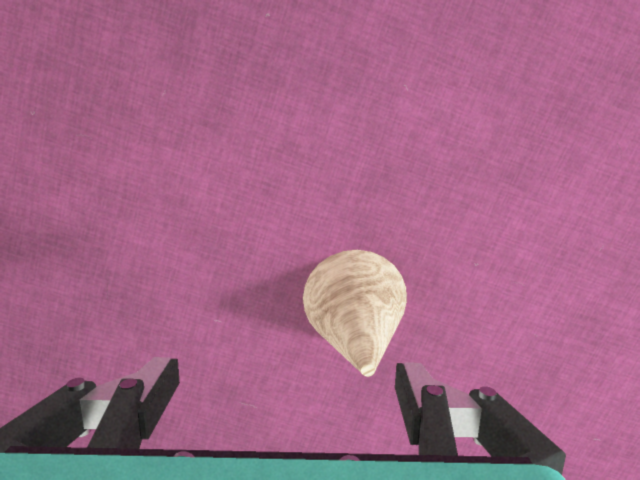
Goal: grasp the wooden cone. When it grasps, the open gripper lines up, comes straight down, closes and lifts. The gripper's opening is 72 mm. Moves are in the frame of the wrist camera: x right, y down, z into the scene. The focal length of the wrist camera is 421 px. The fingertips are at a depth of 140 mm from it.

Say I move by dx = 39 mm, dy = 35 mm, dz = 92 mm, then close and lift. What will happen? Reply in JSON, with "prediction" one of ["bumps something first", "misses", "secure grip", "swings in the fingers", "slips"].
{"prediction": "misses"}

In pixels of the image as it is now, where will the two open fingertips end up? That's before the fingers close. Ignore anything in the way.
(305, 383) and (436, 385)

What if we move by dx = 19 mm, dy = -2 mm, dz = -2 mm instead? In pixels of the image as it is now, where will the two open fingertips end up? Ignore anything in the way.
(234, 365) and (453, 370)

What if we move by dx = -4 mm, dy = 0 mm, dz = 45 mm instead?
(203, 338) and (367, 342)
